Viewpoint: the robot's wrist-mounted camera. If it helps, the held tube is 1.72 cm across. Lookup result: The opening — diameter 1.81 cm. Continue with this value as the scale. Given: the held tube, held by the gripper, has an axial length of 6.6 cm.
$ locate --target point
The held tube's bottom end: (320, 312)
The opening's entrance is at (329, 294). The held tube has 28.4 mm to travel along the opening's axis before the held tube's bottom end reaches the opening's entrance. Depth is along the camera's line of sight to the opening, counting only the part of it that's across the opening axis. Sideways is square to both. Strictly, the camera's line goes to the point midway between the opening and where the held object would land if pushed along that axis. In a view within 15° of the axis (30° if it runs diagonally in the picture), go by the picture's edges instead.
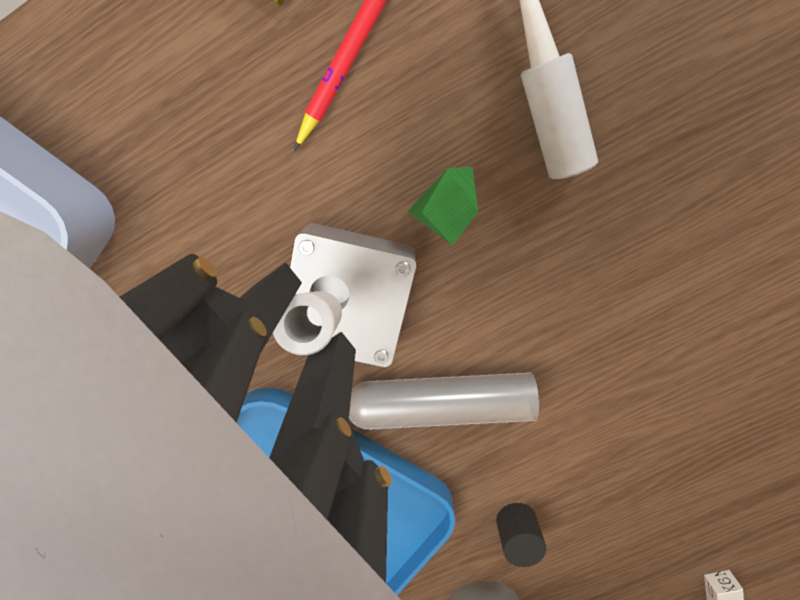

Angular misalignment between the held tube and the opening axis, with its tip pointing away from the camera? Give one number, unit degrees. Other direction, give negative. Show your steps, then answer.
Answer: Tip at (320, 312)
50 mm back along its center line: (308, 320)
If it were straight, that would be at (297, 369)
The difference has a component of 46.0 px towards the camera
At about 2.96 px/mm, that's 46.0 / 2.96 = 15.5 mm
Its tail end leans asin(15.5 / 50) = 18° that way, so its tip points away from the camera
Answer: 18
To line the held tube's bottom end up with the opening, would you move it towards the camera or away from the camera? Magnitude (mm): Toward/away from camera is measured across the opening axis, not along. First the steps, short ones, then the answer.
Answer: Tip at (320, 312), opening at (329, 294)
Gap along the axis ≈ 28.4 mm
Pushed straight in, it lands at (329, 290)
Its miss has a component of 4.1 px towards the camera
Scale that way ≈ 2.09 px/mm
Offset = 4.1 / 2.09 = 2.0 mm
Answer: 2.0 mm away
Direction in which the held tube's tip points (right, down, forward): [-0.08, -0.02, 1.00]
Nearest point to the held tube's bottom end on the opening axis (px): (320, 317)
